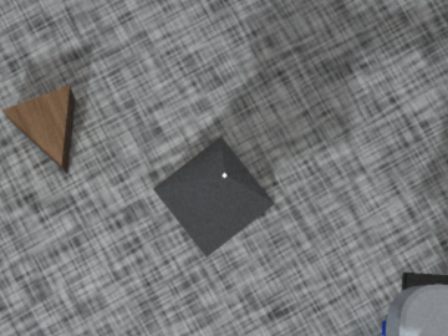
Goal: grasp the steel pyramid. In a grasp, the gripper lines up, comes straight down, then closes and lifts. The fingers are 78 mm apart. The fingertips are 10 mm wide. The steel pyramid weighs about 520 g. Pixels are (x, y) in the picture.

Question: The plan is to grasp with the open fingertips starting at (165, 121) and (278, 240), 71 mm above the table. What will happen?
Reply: It's held firmly, and lifts cleanly.
